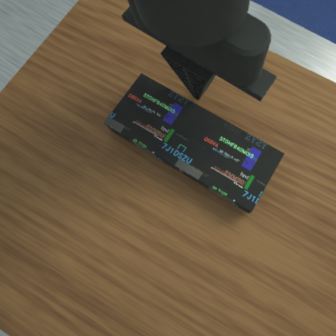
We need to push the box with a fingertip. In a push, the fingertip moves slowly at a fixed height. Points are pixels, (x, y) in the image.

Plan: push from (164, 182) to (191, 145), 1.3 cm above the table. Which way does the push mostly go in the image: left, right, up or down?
up

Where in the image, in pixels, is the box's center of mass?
(194, 142)

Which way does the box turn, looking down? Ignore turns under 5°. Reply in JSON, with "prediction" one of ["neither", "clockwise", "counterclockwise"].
{"prediction": "neither"}
